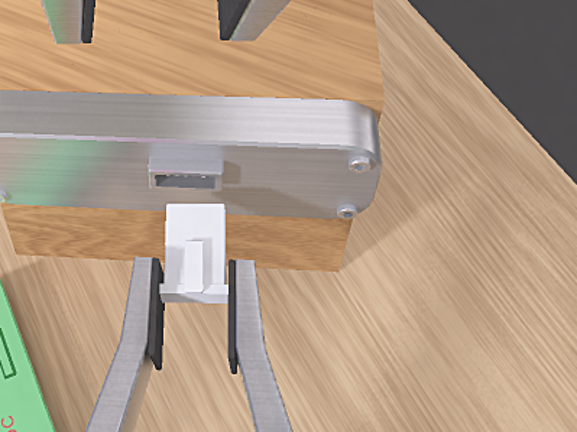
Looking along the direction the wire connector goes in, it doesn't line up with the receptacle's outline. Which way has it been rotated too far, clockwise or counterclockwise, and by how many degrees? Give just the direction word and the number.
counterclockwise 5
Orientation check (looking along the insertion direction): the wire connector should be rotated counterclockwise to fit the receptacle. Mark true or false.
False
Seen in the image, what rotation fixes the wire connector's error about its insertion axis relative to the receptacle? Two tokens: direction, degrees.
clockwise 5
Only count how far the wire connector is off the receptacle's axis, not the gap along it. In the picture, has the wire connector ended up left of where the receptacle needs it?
No
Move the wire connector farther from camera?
No
